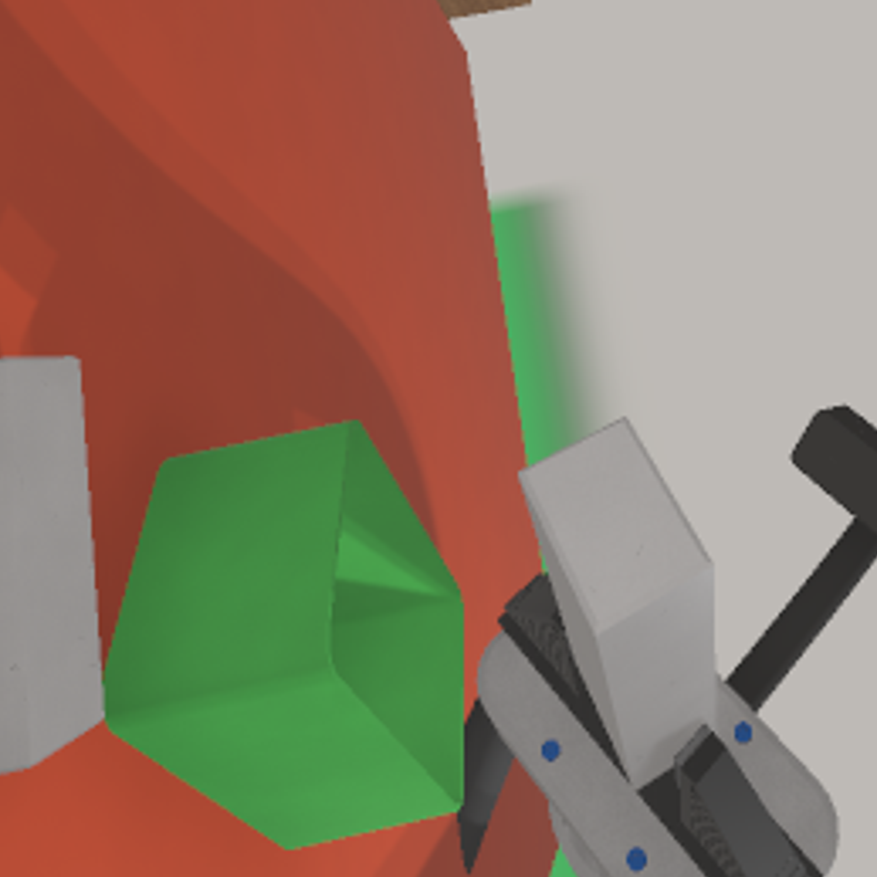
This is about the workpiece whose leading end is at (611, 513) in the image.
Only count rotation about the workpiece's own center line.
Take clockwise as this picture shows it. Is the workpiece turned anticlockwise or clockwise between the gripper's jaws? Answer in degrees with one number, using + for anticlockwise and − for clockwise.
-15
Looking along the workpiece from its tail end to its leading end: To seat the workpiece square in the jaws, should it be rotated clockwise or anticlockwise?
Clockwise
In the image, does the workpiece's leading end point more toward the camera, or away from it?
Toward
